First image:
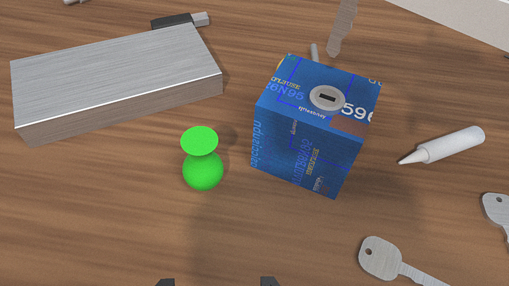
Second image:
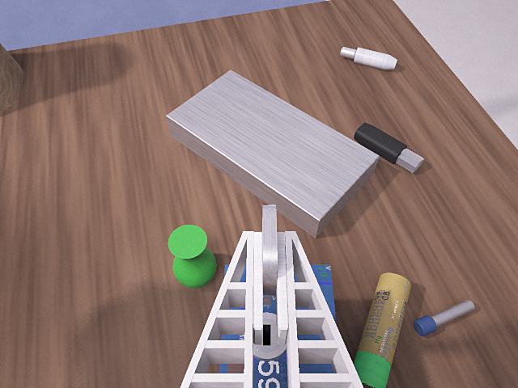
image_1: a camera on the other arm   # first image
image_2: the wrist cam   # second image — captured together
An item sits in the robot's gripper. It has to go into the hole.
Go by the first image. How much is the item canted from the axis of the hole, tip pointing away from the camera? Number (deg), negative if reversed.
0

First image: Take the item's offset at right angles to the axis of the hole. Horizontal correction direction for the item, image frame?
right

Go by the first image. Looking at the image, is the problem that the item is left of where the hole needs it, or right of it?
It's left of it.

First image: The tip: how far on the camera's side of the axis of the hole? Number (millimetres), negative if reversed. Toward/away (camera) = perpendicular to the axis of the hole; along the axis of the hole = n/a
-0.1

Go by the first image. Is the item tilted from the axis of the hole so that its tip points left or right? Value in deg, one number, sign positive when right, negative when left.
-3

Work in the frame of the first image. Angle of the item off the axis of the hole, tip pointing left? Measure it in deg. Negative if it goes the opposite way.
3
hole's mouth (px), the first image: [327, 97]
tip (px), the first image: [332, 55]
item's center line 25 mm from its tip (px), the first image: [348, 8]
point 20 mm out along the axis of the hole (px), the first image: [336, 69]
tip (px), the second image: [267, 302]
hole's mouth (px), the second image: [266, 334]
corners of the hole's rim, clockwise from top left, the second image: [262, 324], [270, 324], [270, 345], [262, 345]
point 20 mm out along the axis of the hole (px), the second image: [267, 318]
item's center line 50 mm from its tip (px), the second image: [269, 242]
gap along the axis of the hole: 27.4 mm
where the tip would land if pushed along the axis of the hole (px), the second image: [266, 326]
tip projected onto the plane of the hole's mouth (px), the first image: [321, 95]
